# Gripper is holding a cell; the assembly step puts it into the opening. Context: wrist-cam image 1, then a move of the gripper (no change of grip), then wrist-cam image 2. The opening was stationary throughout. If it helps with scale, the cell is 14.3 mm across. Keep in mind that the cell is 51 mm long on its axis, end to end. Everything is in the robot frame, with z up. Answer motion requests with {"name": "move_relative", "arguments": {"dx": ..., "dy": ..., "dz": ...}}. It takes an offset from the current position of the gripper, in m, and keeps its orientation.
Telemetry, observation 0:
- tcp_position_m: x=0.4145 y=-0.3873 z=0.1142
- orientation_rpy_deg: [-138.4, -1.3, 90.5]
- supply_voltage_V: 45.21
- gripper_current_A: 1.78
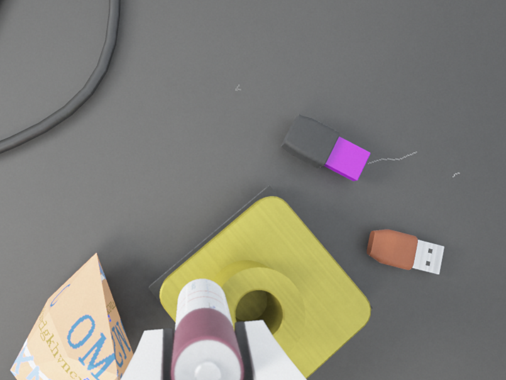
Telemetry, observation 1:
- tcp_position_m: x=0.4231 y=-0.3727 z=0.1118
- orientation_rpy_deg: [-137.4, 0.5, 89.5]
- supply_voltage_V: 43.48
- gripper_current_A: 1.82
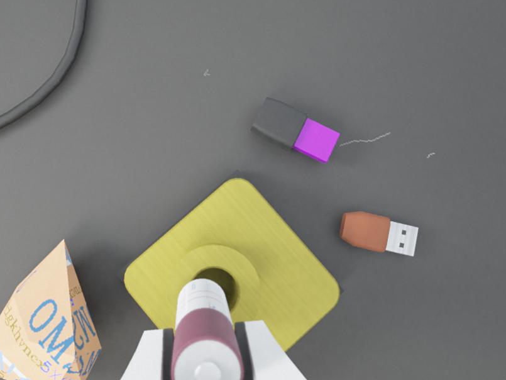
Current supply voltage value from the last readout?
43.48 V
